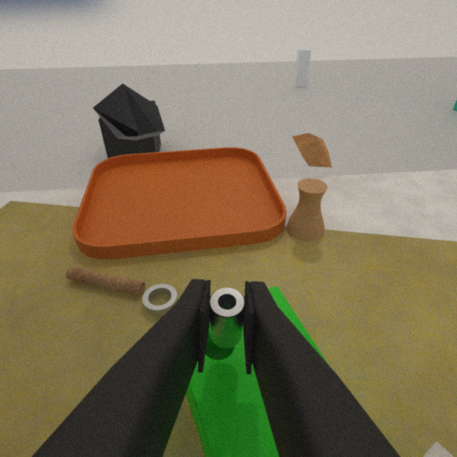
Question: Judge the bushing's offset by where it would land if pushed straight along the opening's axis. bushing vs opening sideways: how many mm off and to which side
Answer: 3.2 mm, right

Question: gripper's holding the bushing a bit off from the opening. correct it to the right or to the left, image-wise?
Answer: to the left

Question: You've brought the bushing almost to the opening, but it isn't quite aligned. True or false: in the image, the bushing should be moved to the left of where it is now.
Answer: True

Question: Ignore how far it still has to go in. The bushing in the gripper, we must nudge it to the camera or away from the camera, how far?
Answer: Away from the camera, 2.5 mm.

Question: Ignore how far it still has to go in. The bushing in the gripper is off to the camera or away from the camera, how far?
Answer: To the camera, 2.5 mm.

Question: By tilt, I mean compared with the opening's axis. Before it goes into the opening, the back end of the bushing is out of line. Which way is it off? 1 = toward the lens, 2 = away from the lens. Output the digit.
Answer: 1
